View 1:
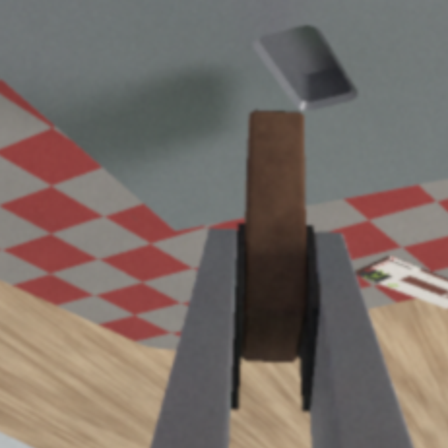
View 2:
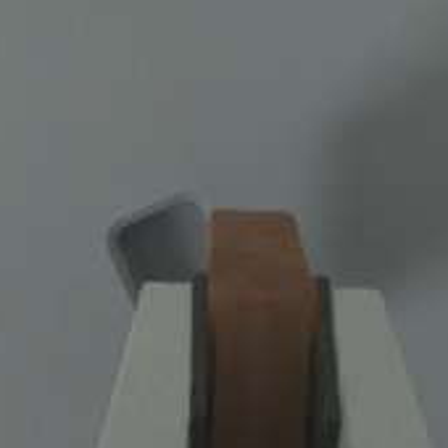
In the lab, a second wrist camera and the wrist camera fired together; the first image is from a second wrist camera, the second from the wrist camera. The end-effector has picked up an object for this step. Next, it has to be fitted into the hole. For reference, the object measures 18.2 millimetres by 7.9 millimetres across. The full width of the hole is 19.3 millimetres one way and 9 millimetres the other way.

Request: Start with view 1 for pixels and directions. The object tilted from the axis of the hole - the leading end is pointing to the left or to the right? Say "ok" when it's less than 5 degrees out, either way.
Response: ok
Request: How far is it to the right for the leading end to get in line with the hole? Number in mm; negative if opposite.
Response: +5.2
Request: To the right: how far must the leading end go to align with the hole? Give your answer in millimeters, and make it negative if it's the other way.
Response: +5.2
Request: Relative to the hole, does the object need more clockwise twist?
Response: No.
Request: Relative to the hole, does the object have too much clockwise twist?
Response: Yes.
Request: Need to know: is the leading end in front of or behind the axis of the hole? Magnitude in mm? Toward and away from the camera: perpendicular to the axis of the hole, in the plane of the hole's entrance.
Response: 2.4 mm behind
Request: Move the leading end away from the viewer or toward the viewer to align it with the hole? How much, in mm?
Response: 2.4 mm toward
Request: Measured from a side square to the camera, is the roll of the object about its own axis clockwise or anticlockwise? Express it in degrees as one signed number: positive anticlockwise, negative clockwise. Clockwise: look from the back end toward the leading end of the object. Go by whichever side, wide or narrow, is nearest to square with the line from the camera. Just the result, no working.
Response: -3
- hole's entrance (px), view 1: (307, 70)
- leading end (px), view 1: (273, 141)
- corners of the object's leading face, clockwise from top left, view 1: (253, 109), (299, 111), (291, 170), (250, 169)
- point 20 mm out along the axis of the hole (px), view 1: (309, 183)
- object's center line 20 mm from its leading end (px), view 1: (272, 267)
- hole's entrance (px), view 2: (192, 304)
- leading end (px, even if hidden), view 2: (248, 308)
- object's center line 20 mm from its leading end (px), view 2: (255, 375)
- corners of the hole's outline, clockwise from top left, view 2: (111, 233), (194, 196), (274, 374), (191, 411)
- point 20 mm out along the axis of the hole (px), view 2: (190, 364)
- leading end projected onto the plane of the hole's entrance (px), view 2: (245, 278)
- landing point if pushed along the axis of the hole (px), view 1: (274, 79)
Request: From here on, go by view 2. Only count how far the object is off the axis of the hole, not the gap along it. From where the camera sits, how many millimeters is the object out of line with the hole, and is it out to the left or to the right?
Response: 5.2 mm, to the right
